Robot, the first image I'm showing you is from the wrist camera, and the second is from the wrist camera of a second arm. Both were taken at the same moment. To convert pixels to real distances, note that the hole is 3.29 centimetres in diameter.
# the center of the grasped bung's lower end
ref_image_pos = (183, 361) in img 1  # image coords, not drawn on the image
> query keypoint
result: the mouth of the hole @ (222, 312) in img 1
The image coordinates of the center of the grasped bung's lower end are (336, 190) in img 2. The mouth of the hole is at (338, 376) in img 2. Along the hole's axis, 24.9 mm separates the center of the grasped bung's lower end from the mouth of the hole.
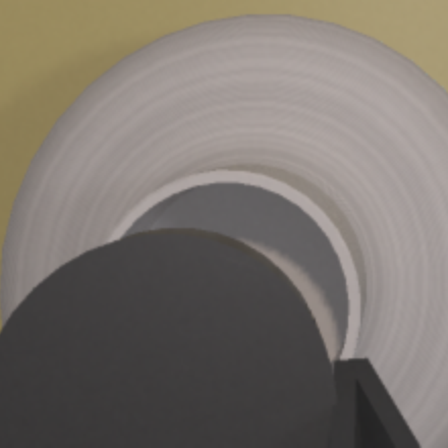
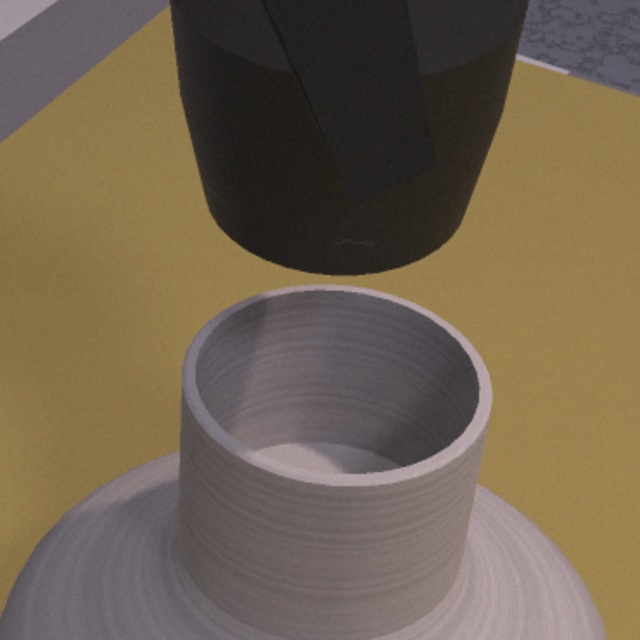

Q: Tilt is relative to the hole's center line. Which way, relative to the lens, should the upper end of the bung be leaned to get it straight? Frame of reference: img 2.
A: Away from the lens
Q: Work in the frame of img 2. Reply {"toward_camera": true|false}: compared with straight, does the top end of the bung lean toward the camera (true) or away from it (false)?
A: {"toward_camera": true}
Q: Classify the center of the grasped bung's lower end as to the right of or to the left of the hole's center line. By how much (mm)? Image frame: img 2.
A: Left, 2.3 mm
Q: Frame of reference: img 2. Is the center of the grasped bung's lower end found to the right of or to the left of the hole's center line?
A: Left
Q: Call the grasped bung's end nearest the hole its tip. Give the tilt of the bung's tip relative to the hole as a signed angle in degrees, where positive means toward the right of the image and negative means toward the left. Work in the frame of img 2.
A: +2°
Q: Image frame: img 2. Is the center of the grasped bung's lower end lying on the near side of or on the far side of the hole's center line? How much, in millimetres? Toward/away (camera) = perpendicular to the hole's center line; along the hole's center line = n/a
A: Far side, 0.4 mm
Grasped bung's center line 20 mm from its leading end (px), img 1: (162, 405)
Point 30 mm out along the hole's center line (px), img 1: (186, 349)
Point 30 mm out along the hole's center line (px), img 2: (362, 152)
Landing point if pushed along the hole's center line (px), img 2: (318, 372)
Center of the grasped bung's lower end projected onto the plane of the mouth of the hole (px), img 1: (212, 329)
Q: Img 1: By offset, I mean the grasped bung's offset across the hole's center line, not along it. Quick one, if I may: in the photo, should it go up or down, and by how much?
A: Up, 2.1 mm
